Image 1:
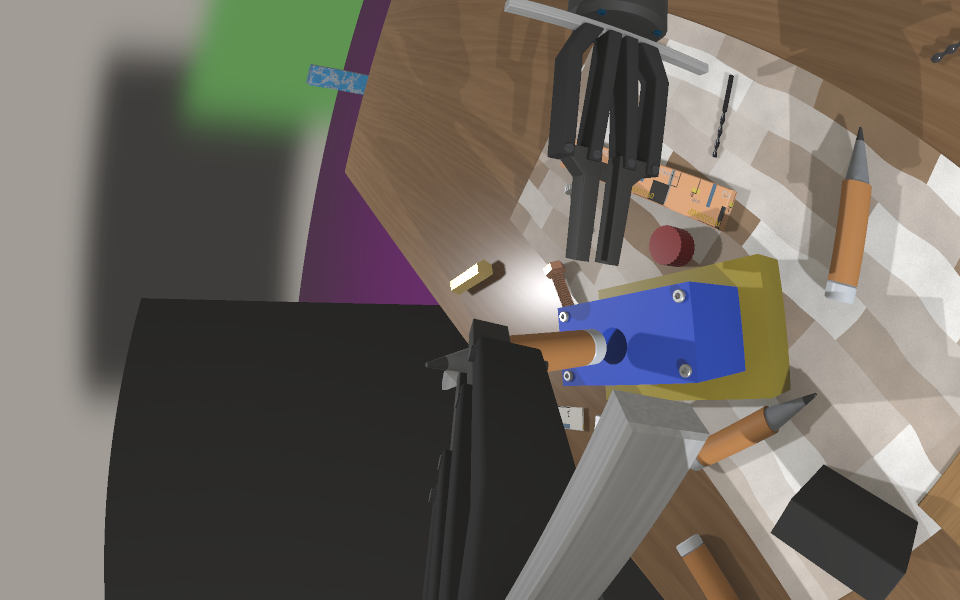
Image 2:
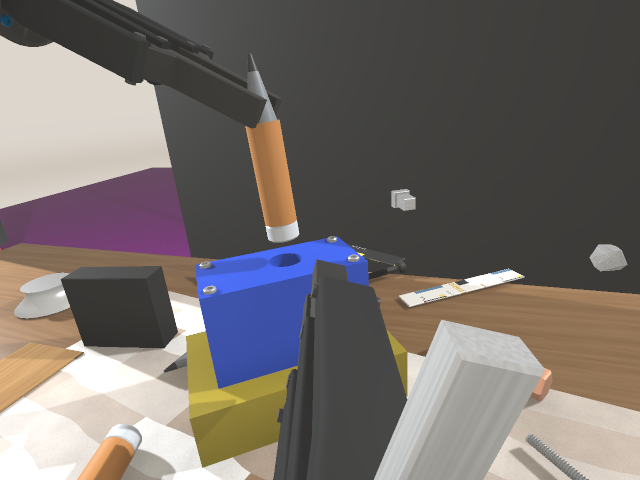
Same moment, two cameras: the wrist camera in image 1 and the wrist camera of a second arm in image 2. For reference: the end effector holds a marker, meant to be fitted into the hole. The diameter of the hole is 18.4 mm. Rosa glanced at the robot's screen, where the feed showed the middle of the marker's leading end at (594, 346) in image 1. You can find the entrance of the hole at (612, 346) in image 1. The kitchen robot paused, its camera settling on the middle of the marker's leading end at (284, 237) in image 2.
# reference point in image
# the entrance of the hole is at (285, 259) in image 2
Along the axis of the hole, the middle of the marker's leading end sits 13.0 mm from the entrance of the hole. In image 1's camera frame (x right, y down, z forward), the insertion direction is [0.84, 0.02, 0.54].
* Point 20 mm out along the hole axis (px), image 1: (584, 348)
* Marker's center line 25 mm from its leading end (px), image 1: (557, 350)
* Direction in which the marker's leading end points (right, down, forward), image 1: [0.81, -0.01, 0.59]
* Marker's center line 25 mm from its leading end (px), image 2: (275, 192)
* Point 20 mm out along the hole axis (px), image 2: (281, 225)
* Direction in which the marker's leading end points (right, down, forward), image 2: [0.14, 0.93, 0.33]
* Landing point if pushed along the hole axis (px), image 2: (286, 259)
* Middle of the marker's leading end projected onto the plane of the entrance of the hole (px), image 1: (611, 345)
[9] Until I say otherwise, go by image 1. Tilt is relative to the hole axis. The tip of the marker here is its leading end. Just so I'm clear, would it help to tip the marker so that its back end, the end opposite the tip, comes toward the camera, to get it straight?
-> No
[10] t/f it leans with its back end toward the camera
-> true
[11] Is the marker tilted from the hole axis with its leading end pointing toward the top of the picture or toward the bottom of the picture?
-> Up
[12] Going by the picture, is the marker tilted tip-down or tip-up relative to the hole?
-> tip-up
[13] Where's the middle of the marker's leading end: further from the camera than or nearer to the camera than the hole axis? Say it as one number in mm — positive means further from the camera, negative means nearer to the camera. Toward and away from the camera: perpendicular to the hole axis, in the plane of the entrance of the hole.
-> 0.7
